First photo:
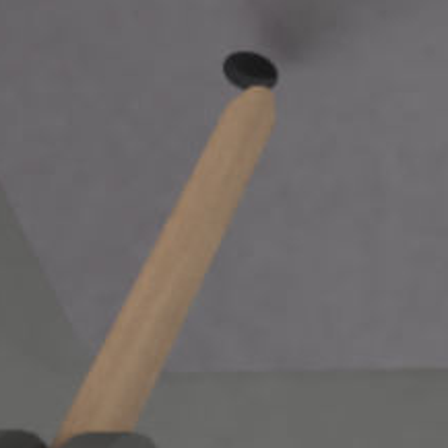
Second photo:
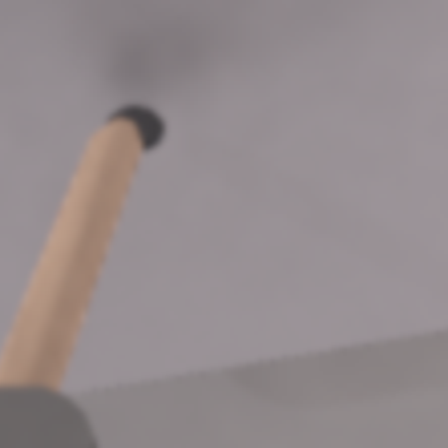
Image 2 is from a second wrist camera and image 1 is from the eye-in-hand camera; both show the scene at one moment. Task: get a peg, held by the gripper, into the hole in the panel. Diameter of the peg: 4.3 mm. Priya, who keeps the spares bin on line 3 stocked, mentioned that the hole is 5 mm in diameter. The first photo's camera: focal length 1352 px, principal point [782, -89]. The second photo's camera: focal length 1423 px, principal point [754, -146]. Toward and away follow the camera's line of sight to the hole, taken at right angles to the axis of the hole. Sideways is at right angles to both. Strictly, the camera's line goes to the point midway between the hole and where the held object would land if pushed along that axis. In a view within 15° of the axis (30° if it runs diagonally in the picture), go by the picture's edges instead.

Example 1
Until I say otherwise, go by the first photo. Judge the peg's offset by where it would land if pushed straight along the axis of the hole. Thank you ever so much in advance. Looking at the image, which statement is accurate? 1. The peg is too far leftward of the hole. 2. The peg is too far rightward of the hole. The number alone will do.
2

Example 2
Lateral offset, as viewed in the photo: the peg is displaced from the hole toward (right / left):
Right

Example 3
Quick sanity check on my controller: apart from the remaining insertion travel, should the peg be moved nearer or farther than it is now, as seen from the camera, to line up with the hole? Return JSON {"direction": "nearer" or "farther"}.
{"direction": "farther"}

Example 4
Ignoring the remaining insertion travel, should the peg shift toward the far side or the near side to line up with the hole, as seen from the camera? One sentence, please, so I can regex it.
It should shift toward the far side.
